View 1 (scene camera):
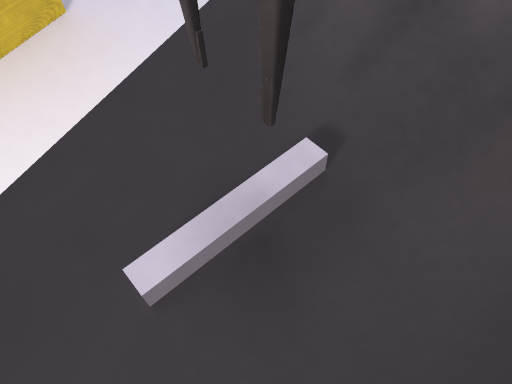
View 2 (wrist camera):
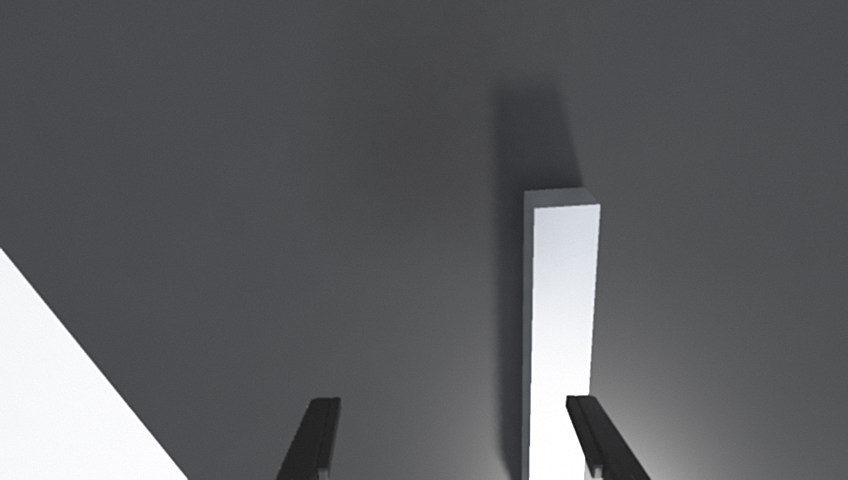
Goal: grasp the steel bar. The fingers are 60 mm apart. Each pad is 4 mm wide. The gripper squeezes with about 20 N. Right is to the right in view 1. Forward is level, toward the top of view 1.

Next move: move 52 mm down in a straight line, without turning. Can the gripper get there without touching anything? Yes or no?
No
